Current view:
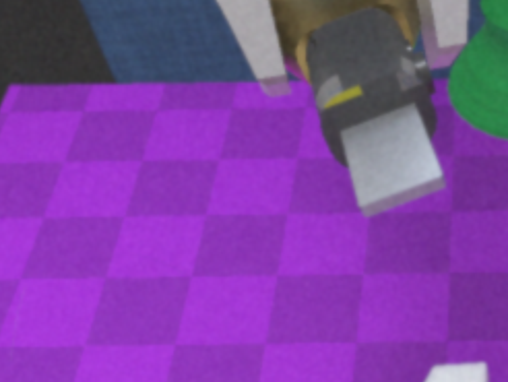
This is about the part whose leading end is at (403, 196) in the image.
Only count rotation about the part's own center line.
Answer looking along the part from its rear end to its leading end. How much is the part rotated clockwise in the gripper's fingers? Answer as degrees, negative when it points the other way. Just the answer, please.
12

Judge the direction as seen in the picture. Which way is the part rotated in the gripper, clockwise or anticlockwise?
Anticlockwise

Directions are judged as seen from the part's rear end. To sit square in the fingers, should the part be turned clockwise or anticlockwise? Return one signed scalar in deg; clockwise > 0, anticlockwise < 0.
-12

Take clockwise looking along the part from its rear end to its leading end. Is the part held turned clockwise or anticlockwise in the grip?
Clockwise
